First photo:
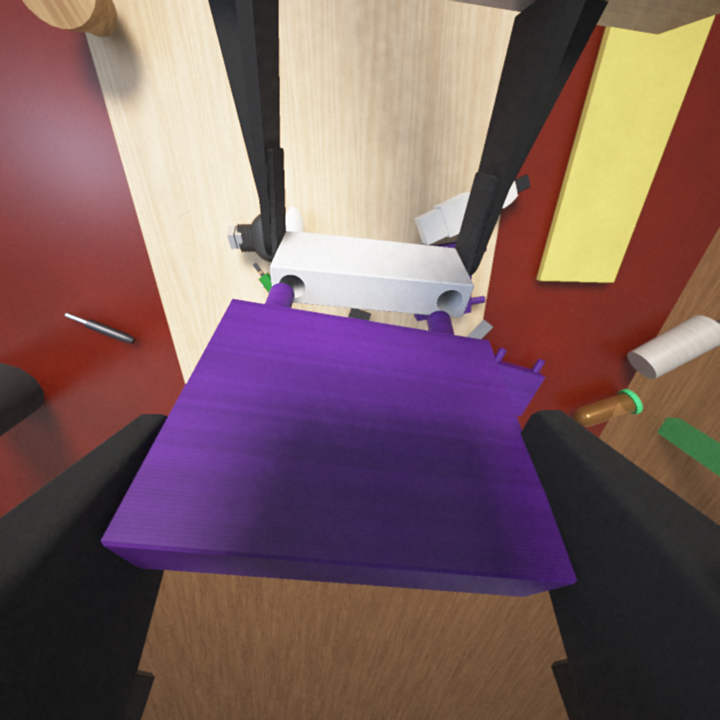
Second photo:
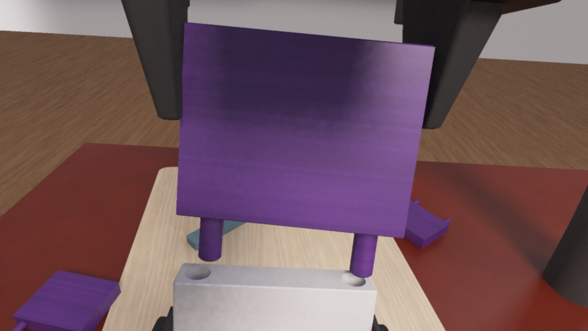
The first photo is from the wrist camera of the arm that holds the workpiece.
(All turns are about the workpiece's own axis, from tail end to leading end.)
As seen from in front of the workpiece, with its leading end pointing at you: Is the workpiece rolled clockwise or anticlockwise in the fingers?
anticlockwise

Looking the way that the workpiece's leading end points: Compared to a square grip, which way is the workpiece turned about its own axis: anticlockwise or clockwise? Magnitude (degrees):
10 deg clockwise

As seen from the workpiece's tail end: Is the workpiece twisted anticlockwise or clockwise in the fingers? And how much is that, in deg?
10 deg clockwise

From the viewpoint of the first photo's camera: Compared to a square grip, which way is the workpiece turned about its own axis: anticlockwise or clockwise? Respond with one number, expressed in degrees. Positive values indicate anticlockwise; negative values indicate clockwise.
-10
